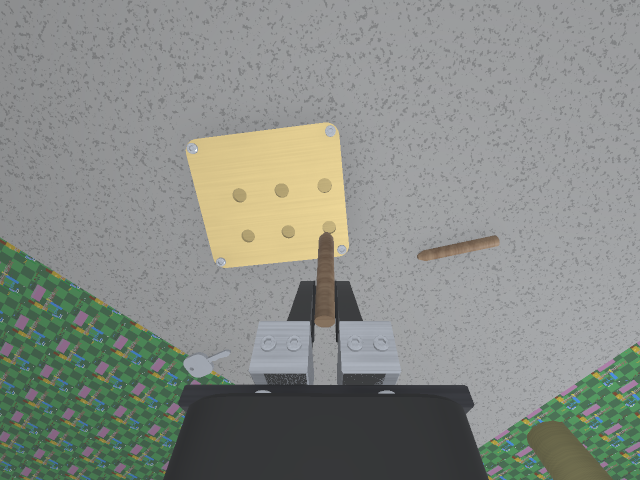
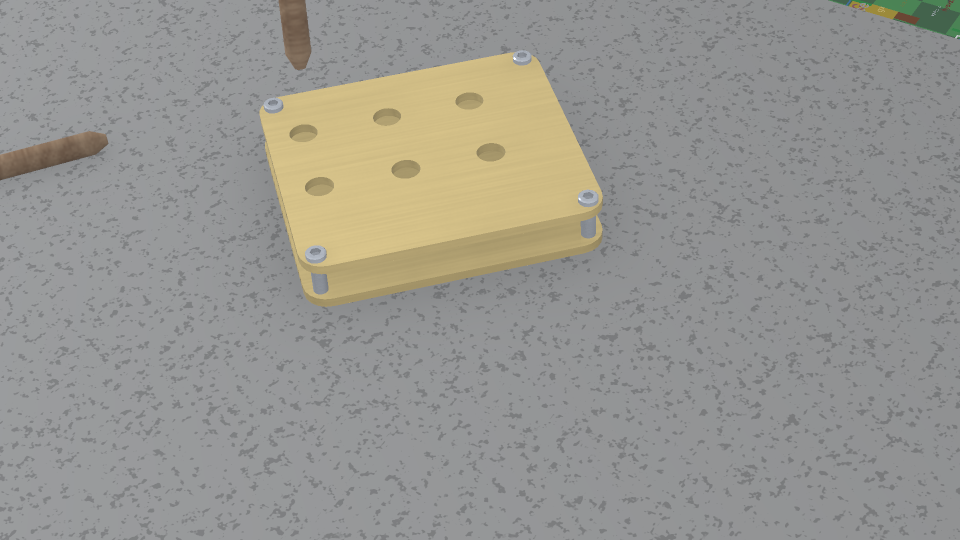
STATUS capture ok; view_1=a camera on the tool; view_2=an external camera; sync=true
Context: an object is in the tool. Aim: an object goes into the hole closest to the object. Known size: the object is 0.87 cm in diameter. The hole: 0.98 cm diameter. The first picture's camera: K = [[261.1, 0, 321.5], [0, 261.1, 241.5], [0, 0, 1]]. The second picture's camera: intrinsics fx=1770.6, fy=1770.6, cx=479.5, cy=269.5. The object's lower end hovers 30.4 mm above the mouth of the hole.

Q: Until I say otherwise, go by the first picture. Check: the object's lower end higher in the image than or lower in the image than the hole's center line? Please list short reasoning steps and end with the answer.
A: Tip at (326,234), hole at (329,227)
Gap along the axis ≈ 30.4 mm
Pushed straight in, it lands at (326,222)
Its miss has a component of 5.2 px up in the image
Scale that way ≈ 1.36 px/mm
Offset = 5.2 / 1.36 = 3.8 mm
Final answer: higher
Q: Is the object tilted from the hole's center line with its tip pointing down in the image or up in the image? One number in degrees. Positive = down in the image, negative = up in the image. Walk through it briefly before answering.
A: Tip at (326,234)
50 mm back along its center line: (325,301)
If it were straight, that would be at (326,267)
The difference has a component of 37.5 px down in the image
At about 2.07 px/mm, that's 37.5 / 2.07 = 18.1 mm
Its rear end leans asin(18.1 / 50) = 21° that way, so its tip points up in the image
Final answer: -21
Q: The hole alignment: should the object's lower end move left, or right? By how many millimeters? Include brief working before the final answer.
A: Tip at (326,234), hole at (329,227)
Gap along the axis ≈ 30.4 mm
Pushed straight in, it lands at (326,222)
Its miss has a component of 2.9 px left
Scale that way ≈ 1.4 px/mm
Offset = 2.9 / 1.4 = 2.1 mm
Final answer: right, 2.1 mm
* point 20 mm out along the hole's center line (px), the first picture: (329,235)
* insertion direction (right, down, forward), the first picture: [0.02, -0.31, 0.95]
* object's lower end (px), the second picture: (300,68)
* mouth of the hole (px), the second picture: (303,133)
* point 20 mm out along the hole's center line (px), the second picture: (296,87)
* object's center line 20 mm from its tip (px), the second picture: (293,9)
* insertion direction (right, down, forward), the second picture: [0.04, 0.73, 0.68]
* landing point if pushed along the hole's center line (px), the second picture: (310,139)
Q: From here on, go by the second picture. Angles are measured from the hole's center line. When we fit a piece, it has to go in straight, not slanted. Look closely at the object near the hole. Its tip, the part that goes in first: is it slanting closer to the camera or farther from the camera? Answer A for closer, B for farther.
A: A
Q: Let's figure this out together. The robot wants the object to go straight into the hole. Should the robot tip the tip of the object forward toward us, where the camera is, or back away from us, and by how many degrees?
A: Back away from us, 21 degrees.
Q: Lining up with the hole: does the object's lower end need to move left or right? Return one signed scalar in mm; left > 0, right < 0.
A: +2.0
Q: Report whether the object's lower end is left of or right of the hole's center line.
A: right
